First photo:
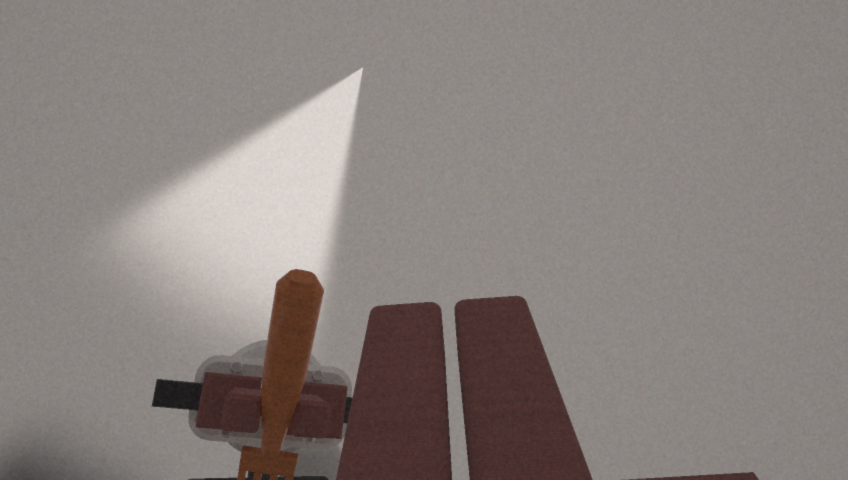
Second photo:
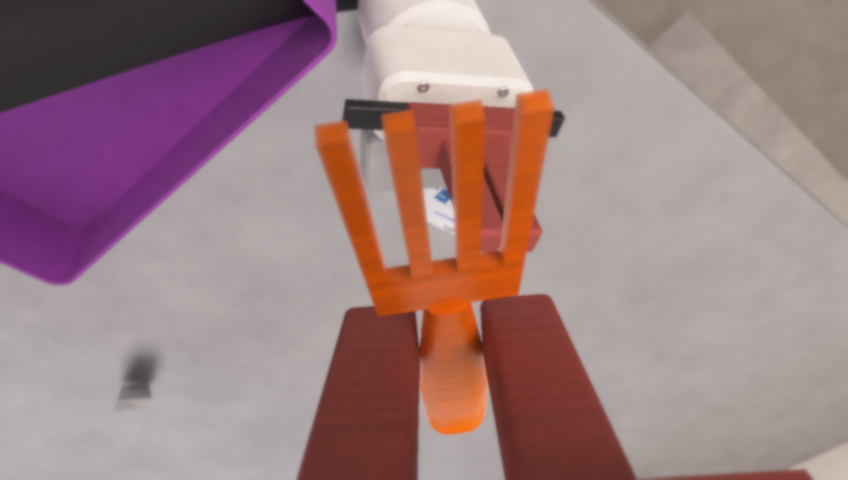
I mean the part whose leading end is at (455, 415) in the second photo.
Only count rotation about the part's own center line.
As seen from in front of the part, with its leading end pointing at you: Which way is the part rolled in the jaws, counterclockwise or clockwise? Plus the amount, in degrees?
5° clockwise
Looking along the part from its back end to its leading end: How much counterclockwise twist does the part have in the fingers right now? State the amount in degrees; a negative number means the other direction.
5
